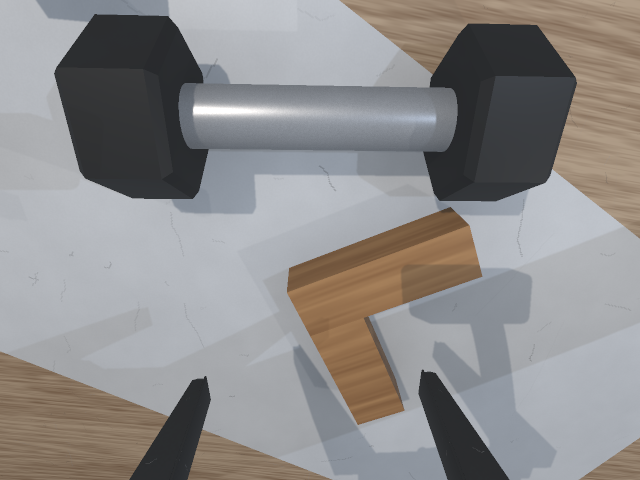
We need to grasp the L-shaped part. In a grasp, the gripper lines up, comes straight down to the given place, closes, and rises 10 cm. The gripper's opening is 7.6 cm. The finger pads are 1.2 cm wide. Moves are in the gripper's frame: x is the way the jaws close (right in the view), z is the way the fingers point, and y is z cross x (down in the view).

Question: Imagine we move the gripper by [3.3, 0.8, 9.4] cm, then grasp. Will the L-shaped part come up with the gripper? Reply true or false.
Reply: false

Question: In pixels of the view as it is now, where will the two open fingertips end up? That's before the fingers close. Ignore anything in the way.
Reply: [304, 273] and [429, 270]
